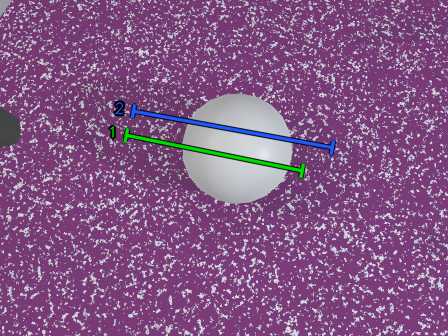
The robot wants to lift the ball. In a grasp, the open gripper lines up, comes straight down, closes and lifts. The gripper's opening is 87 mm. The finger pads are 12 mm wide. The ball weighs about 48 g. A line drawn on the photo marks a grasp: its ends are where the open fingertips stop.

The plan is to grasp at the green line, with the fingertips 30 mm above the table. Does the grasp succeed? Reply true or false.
true
